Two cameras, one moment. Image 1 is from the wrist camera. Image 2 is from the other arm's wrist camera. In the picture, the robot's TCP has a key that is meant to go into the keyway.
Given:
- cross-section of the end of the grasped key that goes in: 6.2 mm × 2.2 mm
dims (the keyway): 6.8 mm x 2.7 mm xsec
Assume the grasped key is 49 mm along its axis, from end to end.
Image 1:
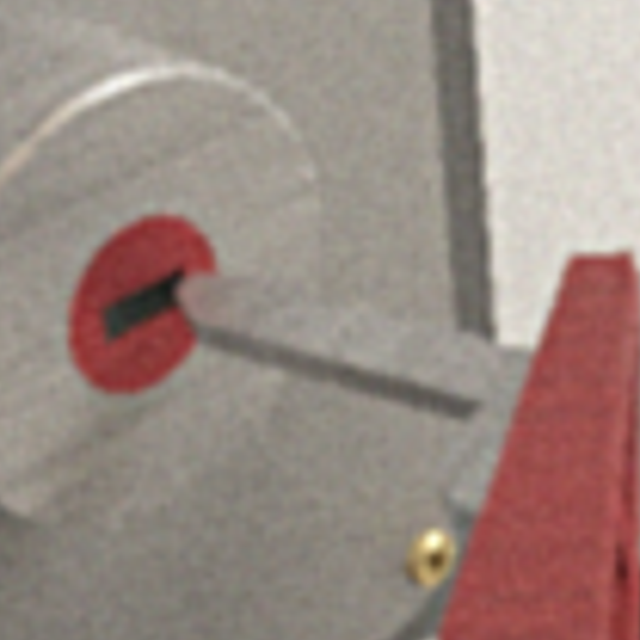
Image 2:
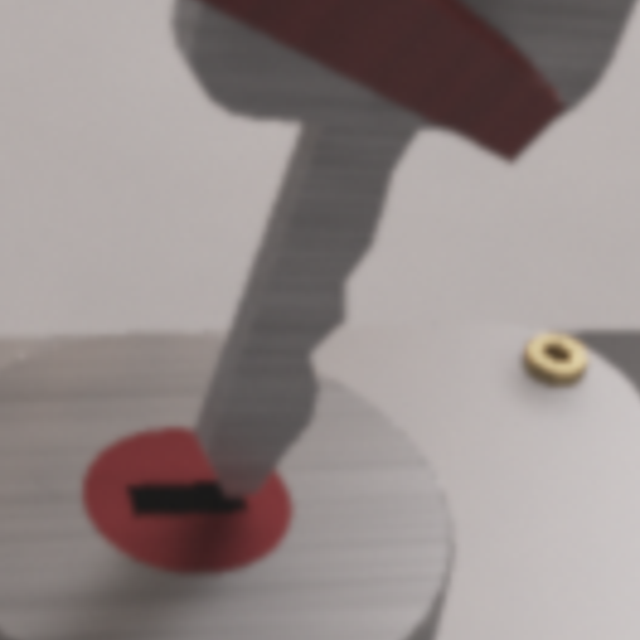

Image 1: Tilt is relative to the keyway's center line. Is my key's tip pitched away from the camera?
No.
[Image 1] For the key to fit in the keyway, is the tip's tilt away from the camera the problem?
No
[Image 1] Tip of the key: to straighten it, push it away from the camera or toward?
Away
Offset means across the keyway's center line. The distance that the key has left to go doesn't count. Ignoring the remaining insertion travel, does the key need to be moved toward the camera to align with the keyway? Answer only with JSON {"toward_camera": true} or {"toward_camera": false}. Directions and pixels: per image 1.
{"toward_camera": true}
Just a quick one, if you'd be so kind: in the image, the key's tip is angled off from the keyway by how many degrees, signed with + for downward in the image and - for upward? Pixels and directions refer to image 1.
+7.5°
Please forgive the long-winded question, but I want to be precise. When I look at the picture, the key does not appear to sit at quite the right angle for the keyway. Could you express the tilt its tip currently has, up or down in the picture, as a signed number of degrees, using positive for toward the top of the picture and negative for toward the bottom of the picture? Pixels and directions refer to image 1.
-7.5°
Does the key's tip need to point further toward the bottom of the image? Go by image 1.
No
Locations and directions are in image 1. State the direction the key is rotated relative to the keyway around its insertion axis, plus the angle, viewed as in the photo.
counterclockwise, 7.7°
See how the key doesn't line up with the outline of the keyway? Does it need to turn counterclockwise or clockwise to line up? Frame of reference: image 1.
clockwise
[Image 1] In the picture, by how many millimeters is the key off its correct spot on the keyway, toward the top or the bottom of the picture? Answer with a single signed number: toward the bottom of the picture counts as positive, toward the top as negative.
-1.7 mm
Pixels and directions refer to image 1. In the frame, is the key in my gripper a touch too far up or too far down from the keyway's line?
up
